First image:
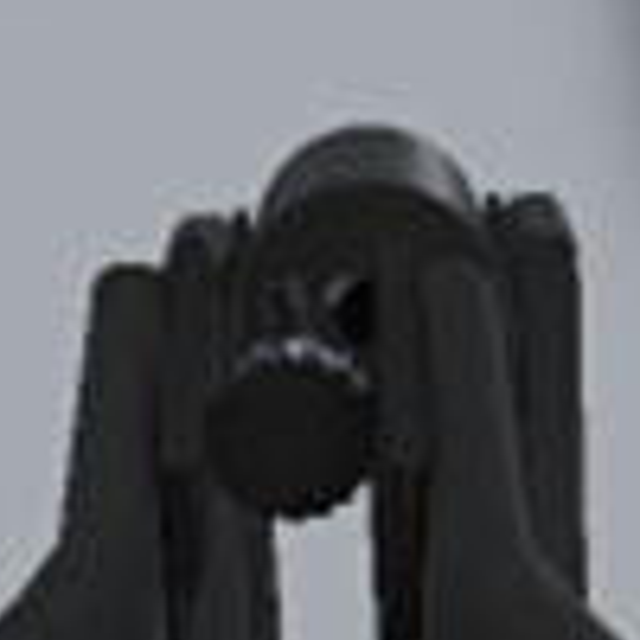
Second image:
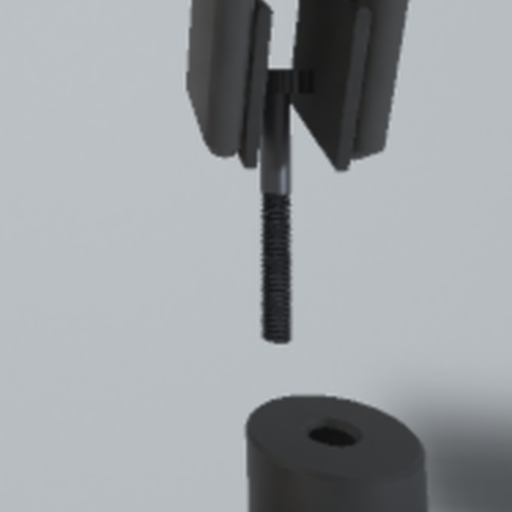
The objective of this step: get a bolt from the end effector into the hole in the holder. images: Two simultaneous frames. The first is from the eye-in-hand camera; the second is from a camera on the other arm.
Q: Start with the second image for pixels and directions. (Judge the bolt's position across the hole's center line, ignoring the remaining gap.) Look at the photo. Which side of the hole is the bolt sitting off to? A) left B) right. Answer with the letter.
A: A
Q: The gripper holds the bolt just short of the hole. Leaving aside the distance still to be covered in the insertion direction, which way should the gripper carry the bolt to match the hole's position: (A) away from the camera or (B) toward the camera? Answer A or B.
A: B
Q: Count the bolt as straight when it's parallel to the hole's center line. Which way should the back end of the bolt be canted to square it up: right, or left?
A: It should be canted left.
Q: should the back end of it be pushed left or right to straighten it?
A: left
